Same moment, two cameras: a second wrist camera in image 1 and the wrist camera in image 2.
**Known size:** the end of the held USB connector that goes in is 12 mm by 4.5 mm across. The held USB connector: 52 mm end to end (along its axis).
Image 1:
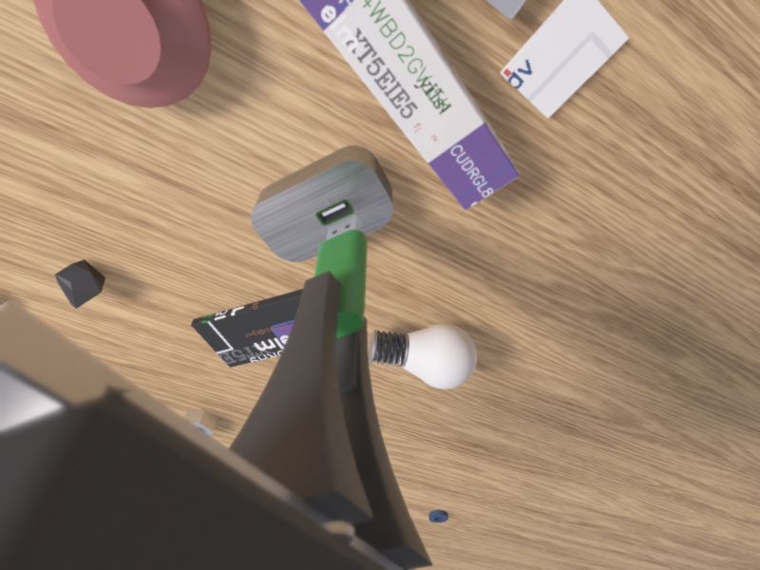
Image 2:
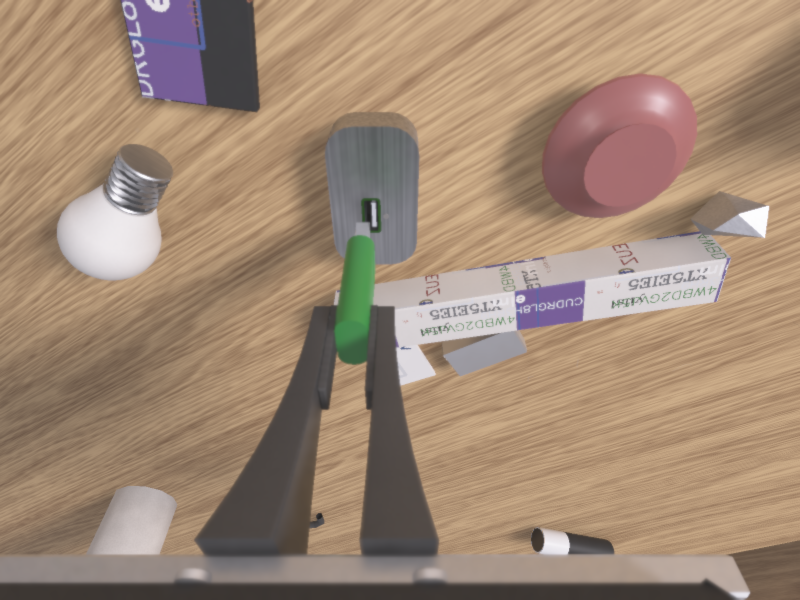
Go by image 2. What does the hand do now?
Shift the held USB connector 2.0 mm to the right and 4.0 mm nearer to the camera. Then guide it straight in.
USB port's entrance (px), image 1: (334, 212)
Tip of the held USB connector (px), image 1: (345, 225)
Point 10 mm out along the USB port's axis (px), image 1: (332, 227)
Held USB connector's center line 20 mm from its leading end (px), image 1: (341, 258)
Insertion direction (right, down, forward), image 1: [0.00, -0.66, 0.75]
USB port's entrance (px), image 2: (371, 216)
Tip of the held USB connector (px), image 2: (363, 236)
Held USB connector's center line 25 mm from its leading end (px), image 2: (358, 281)
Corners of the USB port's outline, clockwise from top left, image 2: (363, 200), (377, 200), (378, 230), (365, 230)
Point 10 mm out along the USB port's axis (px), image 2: (370, 231)
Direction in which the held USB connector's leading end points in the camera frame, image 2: [0.00, -0.66, 0.75]
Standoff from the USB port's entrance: 7.7 mm
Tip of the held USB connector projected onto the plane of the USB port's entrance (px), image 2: (364, 224)
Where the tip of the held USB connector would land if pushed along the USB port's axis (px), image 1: (346, 214)

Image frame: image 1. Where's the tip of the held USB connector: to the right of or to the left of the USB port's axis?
Right

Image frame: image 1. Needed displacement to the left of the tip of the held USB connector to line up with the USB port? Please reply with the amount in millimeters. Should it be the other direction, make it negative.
4.5

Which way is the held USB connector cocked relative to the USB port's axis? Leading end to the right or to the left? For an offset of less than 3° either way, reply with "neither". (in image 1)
neither
